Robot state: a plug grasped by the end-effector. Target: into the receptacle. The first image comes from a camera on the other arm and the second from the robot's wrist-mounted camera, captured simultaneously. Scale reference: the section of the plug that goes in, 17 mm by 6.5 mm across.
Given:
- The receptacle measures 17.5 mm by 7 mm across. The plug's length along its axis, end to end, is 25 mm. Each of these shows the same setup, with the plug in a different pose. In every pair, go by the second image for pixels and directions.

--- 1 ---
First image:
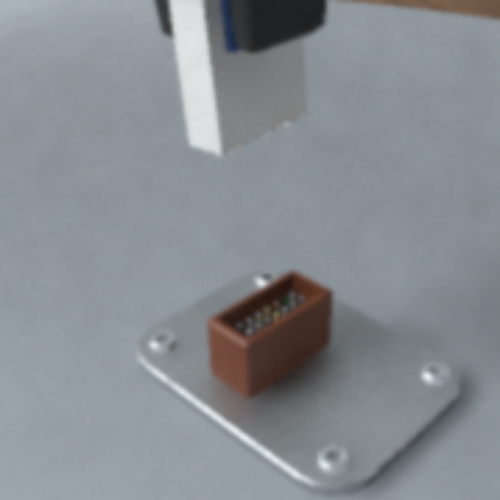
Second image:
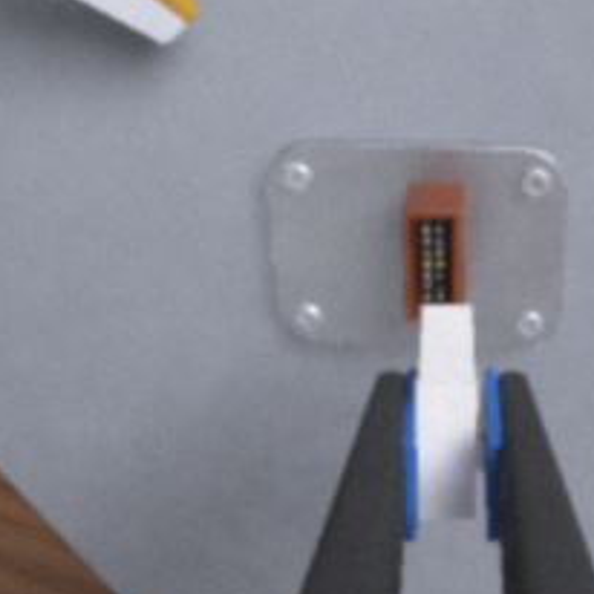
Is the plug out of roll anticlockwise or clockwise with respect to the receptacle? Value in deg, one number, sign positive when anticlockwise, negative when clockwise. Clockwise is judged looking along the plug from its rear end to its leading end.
0
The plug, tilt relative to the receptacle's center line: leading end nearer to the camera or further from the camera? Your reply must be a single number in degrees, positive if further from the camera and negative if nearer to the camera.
4
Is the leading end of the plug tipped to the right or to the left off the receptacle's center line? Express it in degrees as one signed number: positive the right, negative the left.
-3
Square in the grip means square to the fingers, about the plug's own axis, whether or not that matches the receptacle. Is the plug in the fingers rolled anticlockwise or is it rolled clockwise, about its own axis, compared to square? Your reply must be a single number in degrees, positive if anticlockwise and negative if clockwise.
0

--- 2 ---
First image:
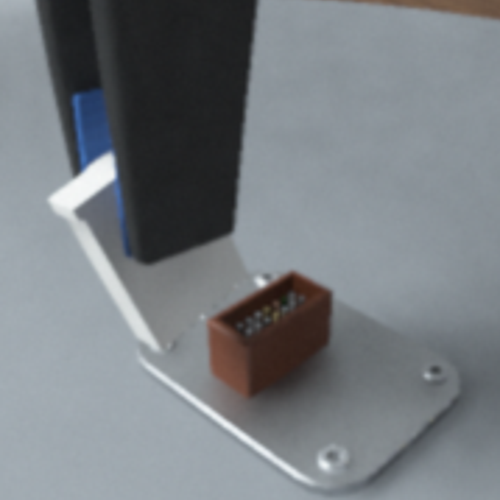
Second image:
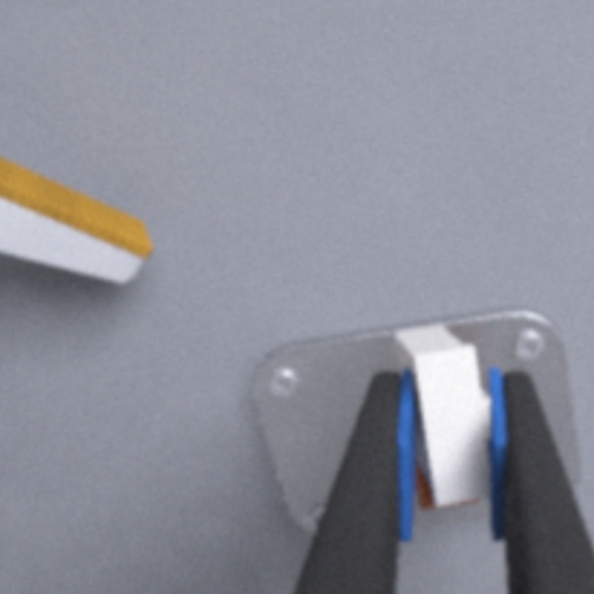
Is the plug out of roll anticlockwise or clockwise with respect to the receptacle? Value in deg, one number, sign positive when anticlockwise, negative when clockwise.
-3
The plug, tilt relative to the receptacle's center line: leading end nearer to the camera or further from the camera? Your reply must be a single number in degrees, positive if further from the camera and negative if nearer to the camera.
18
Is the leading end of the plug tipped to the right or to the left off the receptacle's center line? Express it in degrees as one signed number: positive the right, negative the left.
-9
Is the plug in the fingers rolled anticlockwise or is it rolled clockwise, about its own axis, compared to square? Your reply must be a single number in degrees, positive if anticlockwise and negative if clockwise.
8

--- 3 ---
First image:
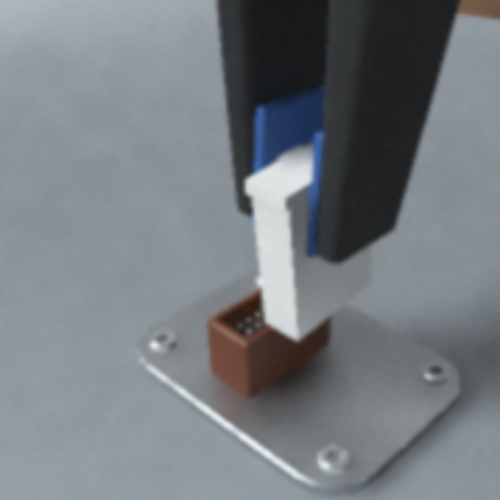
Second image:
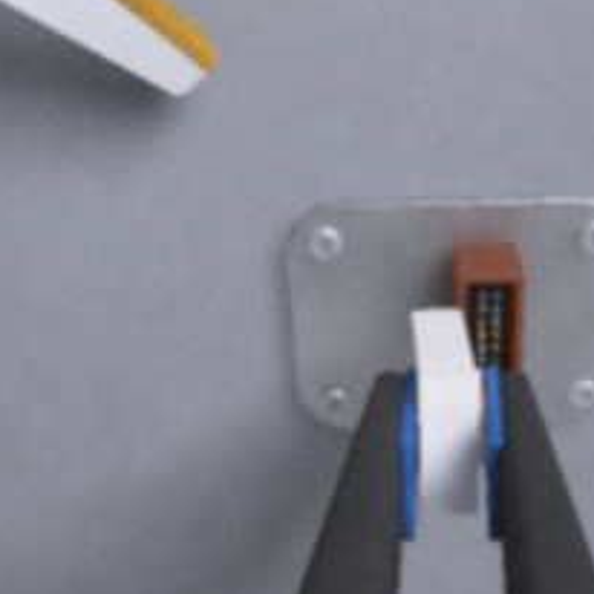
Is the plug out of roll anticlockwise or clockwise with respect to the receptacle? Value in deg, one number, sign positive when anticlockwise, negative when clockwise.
0
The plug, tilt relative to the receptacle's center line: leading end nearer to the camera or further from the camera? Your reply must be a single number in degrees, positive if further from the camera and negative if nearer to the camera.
6
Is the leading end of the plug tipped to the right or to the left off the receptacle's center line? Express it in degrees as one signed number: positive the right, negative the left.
-1
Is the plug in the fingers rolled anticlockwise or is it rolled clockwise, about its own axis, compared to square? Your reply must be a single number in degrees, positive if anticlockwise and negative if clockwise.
0
